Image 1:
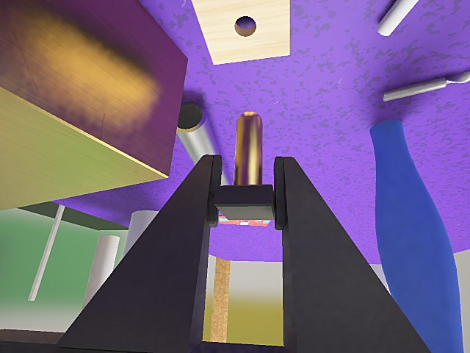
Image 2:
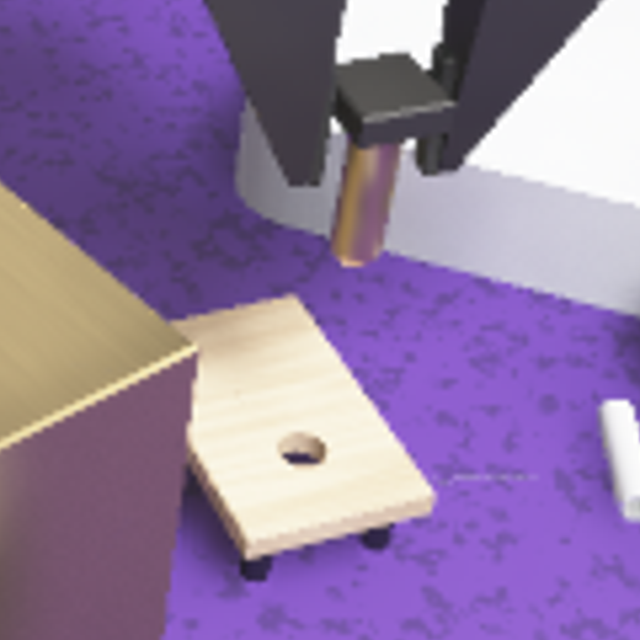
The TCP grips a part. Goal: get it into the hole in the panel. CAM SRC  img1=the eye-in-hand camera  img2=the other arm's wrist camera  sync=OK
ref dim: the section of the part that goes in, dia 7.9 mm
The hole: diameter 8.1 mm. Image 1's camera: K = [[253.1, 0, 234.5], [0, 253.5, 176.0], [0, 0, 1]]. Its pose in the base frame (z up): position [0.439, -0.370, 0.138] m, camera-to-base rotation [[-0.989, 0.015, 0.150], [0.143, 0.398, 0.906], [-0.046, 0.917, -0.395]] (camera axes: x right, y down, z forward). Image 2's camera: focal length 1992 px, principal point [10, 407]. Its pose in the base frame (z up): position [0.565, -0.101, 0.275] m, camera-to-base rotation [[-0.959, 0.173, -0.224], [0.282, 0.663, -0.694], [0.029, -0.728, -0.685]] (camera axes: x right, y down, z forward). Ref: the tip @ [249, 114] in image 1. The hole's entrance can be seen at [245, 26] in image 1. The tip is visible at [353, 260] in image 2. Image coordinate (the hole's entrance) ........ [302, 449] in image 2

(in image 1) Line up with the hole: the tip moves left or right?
left

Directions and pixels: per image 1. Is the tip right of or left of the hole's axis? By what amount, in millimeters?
right, 2.6 mm

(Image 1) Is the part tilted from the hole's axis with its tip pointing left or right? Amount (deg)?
0°

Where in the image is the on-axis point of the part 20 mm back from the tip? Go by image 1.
[248, 173]

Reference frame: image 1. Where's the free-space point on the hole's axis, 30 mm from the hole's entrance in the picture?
[242, 90]

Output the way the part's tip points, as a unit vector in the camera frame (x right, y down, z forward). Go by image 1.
[0.05, -0.92, 0.40]

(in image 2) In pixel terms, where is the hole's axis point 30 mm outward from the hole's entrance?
[327, 308]

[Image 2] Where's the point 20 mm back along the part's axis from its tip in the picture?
[373, 150]

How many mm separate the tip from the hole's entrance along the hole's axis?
39.2 mm

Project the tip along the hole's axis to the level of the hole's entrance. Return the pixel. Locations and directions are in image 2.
[317, 448]

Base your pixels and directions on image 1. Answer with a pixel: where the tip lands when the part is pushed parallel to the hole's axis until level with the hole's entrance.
[252, 27]

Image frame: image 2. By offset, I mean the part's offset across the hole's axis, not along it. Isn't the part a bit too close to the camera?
No

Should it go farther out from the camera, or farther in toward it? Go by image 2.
Farther in toward the camera, 0.9 mm.
